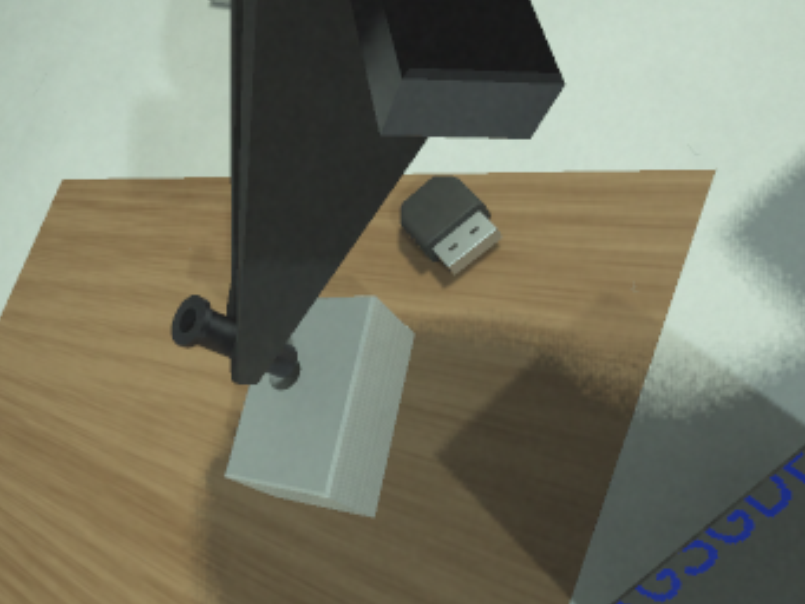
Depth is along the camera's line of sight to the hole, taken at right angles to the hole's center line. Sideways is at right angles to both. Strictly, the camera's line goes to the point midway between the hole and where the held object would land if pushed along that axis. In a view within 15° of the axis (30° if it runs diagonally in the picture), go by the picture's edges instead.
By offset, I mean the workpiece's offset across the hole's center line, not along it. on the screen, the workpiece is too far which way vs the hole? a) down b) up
b
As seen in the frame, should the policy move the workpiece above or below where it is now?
Below
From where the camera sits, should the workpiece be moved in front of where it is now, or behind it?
behind
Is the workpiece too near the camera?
Yes
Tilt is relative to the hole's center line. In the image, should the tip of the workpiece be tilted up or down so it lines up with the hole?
down
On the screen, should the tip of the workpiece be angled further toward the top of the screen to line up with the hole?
No
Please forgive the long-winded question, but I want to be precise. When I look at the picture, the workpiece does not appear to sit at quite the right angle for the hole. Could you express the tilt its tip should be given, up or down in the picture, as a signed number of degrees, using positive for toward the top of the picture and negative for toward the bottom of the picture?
-8°
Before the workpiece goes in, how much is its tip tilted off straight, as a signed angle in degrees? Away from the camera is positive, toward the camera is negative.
-8°
